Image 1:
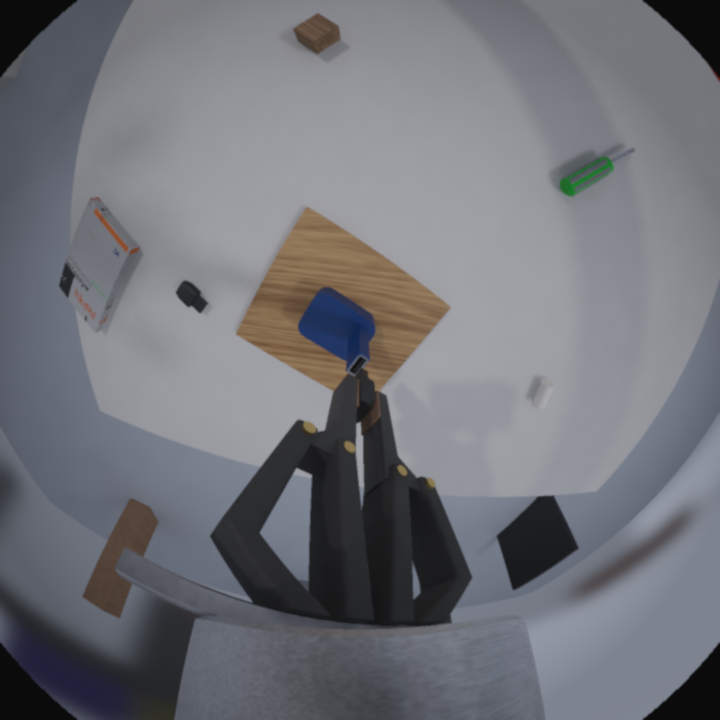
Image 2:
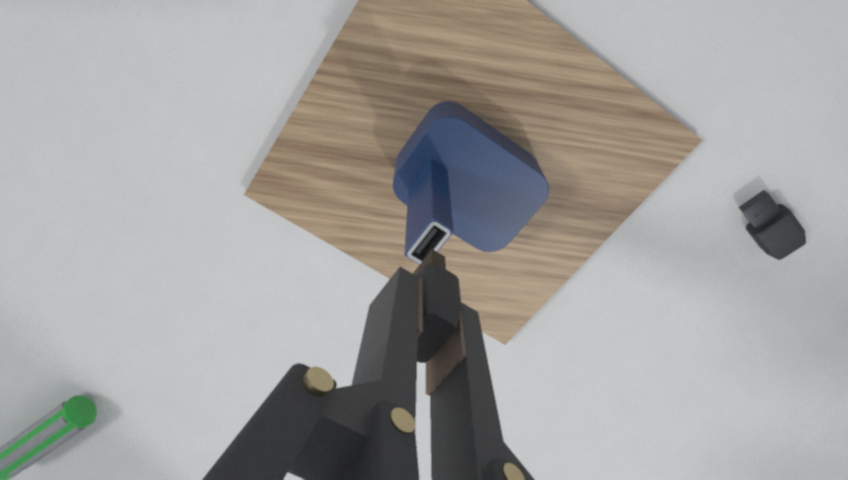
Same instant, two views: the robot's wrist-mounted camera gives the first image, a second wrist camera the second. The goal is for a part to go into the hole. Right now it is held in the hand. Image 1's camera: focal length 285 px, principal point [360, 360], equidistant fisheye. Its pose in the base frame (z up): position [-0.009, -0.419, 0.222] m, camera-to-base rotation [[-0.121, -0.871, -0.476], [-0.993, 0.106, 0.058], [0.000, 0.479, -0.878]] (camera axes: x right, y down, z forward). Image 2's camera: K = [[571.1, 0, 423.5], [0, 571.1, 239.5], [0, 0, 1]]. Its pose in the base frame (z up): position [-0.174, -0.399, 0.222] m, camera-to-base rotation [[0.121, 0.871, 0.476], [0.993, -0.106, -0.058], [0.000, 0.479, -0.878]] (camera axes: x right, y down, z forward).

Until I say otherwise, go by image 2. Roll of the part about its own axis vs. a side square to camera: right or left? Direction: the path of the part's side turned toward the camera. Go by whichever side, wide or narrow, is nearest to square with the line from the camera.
Right
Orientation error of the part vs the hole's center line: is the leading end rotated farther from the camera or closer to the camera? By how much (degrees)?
0°
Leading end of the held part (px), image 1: [358, 376]
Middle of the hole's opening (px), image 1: [357, 365]
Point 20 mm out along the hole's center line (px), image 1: [357, 383]
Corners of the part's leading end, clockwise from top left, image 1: [361, 367], [368, 371], [356, 386], [349, 382]
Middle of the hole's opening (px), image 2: [428, 243]
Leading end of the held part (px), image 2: [426, 267]
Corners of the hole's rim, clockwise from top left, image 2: [434, 224], [447, 232], [423, 262], [410, 254]
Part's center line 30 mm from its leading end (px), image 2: [426, 336]
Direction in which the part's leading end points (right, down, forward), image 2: [0.00, -0.48, 0.88]
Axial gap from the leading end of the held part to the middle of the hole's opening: 13.2 mm
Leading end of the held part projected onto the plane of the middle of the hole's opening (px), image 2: [426, 244]
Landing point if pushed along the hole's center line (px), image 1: [358, 365]
